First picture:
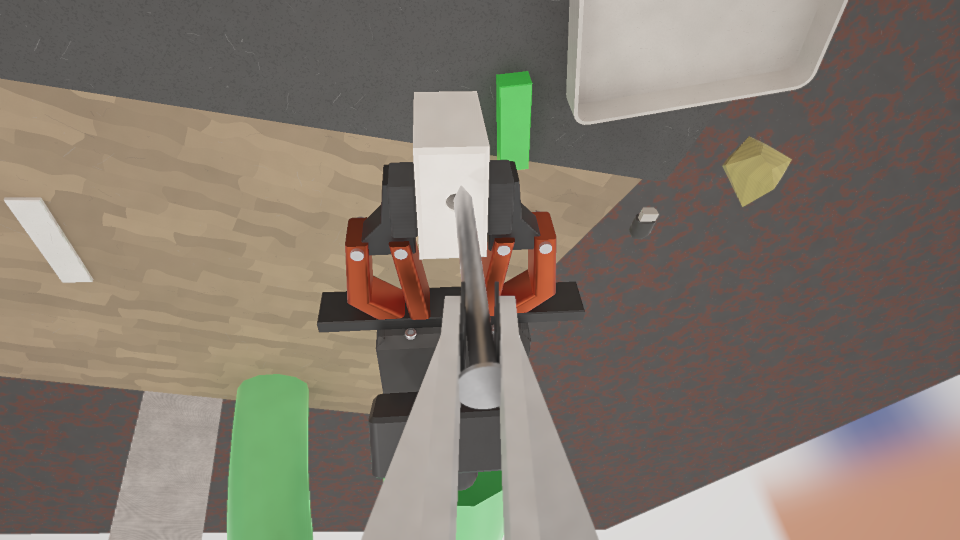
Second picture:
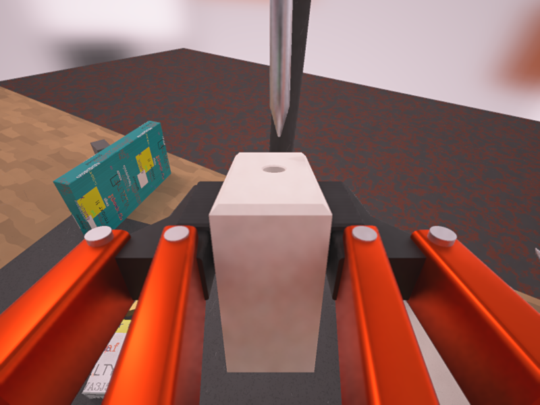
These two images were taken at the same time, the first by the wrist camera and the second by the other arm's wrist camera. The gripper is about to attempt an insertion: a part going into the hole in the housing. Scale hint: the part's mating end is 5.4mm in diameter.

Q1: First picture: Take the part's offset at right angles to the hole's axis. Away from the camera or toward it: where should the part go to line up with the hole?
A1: Away from it
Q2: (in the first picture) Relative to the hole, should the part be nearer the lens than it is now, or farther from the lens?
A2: Farther
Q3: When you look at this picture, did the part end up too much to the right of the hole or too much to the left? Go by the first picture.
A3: right
